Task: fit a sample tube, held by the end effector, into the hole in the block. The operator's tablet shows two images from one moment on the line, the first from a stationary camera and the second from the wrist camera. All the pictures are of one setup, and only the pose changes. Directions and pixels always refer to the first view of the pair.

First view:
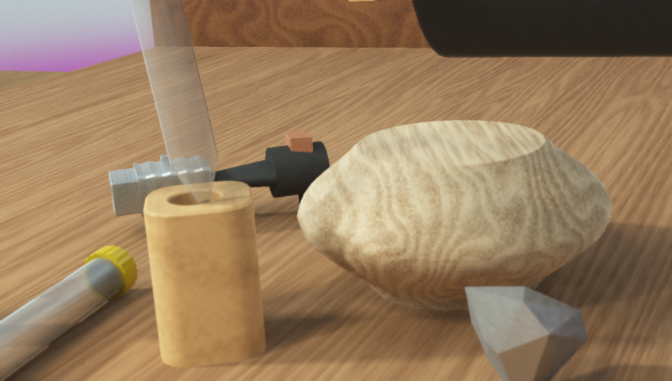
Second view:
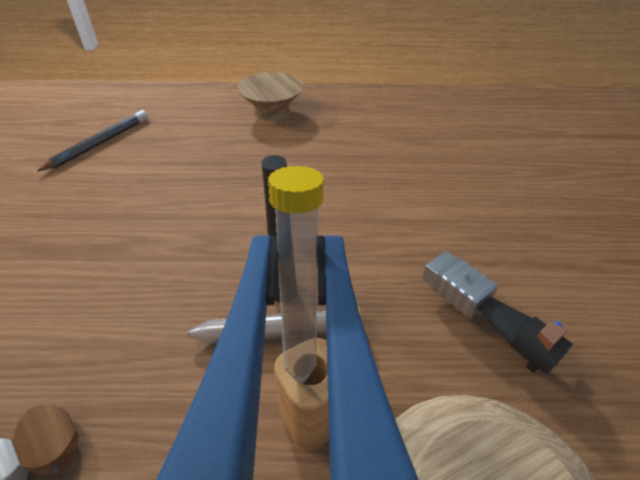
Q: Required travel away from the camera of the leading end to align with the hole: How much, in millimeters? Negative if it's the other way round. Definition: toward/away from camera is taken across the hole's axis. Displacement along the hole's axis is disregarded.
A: +6.6
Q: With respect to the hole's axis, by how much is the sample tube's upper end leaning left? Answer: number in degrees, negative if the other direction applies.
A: +7
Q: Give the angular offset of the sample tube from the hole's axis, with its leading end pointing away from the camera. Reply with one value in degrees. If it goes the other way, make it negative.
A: -5

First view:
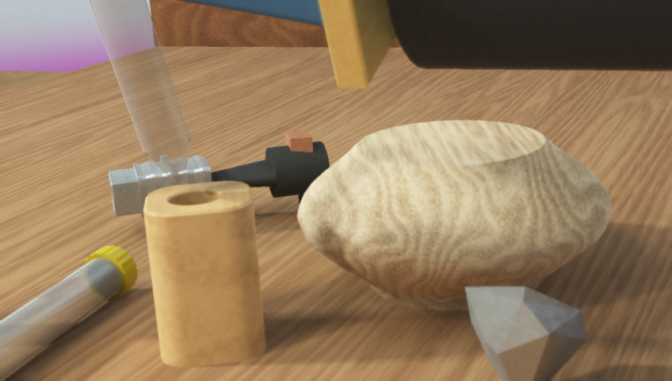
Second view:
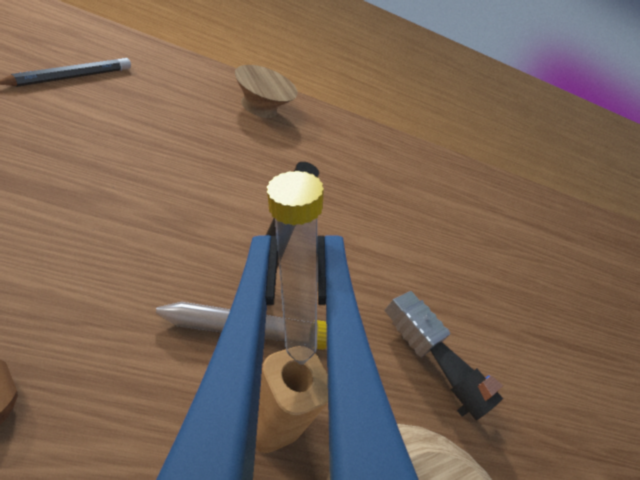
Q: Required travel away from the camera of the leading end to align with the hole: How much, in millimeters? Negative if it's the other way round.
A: -2.2
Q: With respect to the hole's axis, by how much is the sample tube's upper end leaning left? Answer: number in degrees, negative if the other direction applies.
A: +11
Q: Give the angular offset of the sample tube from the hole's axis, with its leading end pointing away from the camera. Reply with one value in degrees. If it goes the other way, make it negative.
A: +18

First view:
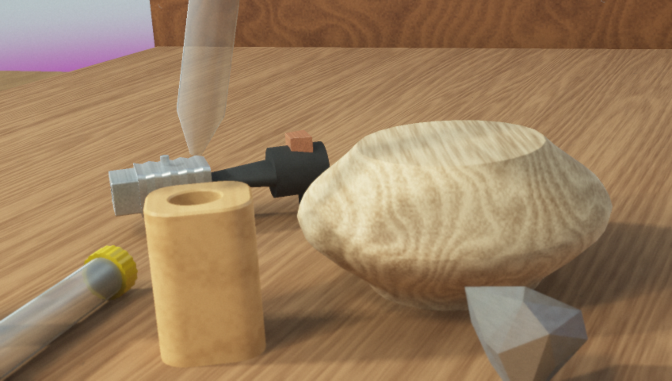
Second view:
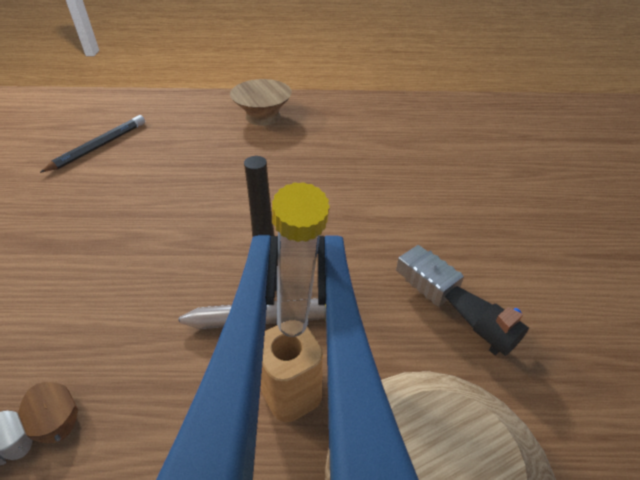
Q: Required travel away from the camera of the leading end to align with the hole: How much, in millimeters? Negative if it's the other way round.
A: -2.3
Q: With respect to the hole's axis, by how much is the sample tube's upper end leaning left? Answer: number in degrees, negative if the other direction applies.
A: -12
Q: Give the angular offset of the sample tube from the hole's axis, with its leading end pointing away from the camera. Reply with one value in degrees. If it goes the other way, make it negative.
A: +3
